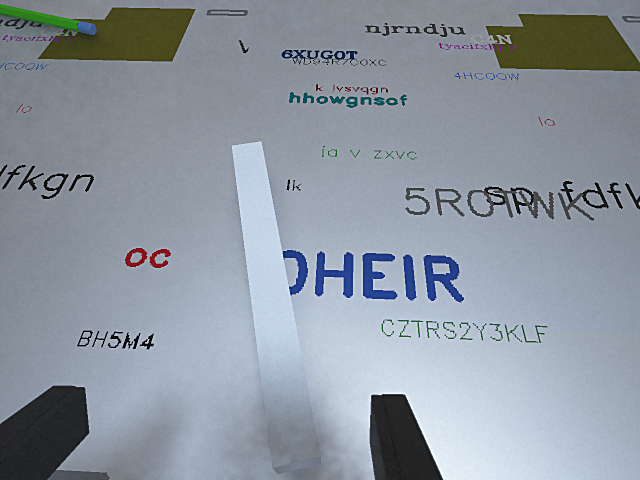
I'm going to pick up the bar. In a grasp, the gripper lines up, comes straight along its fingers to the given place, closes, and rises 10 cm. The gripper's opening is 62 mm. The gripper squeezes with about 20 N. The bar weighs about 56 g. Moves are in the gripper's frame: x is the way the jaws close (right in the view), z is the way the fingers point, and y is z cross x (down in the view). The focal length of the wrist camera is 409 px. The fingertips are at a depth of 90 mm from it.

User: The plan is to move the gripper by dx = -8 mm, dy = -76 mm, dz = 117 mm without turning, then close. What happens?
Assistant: The fingers miss it, and close on air.

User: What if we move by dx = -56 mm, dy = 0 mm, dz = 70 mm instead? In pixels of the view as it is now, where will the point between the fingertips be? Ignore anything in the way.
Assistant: (130, 303)

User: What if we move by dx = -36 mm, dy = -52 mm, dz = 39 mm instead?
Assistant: (133, 168)

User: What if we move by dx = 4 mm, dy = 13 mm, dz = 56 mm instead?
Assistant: (278, 354)

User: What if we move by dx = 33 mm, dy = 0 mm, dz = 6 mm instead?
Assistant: (375, 402)
